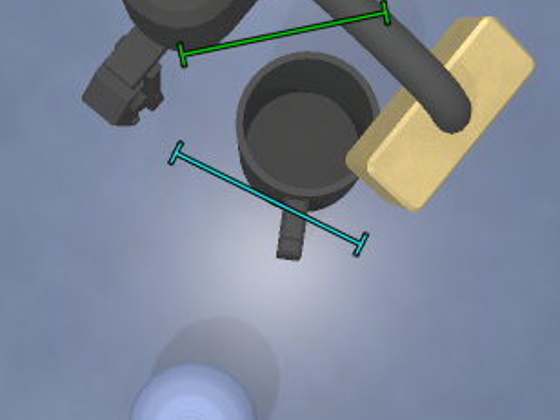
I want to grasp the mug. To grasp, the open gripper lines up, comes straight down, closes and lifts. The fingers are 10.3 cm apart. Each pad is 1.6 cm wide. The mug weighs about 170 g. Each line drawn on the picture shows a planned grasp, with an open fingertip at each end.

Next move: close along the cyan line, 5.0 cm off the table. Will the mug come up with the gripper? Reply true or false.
true
